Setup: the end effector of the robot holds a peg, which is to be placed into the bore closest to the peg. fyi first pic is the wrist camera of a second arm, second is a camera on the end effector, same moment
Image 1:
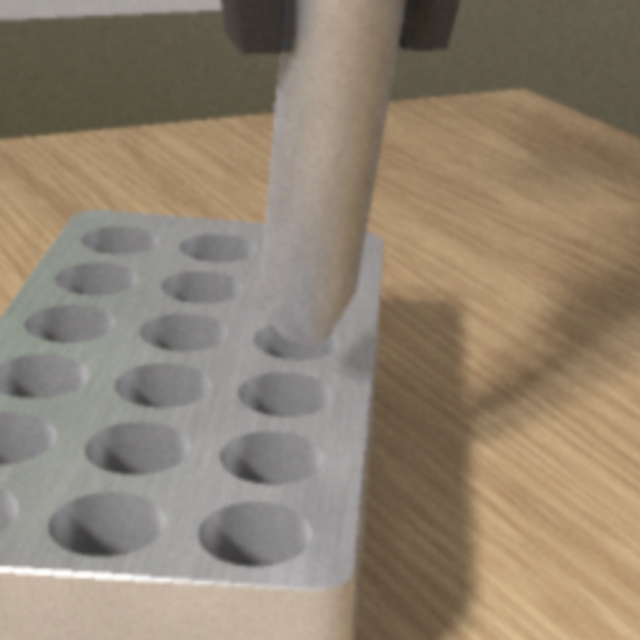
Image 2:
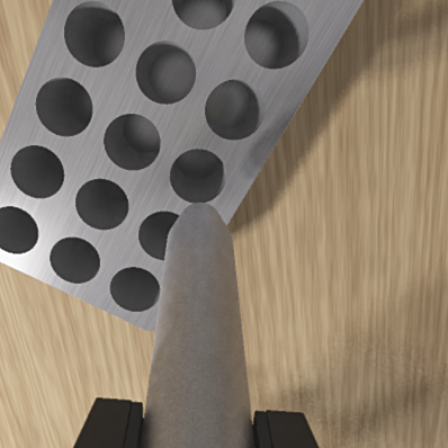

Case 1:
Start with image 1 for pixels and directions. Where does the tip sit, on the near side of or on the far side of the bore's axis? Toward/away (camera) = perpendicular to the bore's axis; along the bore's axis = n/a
near side

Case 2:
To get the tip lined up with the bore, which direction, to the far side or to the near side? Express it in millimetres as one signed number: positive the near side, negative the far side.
-9.3

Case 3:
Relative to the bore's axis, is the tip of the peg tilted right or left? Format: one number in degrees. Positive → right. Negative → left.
-5

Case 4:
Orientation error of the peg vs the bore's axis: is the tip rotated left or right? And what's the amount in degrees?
left, 5°

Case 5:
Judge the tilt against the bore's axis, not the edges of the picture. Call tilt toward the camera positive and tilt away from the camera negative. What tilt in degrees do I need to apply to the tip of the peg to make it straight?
+15°

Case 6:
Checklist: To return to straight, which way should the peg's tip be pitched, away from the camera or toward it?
The tip should be pitched 15° toward the camera.

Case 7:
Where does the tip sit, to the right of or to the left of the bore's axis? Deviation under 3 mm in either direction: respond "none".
right

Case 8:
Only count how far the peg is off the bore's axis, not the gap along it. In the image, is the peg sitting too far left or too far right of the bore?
Right
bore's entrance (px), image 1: (285, 393)
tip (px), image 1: (303, 324)
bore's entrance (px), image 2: (197, 176)
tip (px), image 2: (200, 218)
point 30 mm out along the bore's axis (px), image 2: (198, 197)
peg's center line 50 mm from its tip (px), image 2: (198, 329)
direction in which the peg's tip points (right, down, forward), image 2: [0.07, -0.52, 0.85]
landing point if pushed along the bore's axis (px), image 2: (199, 198)
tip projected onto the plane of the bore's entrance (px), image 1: (302, 410)

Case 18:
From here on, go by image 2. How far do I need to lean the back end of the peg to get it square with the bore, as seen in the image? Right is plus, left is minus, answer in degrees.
2°

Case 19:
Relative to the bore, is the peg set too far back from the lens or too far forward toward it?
Too far back from the lens, 10.4 mm.
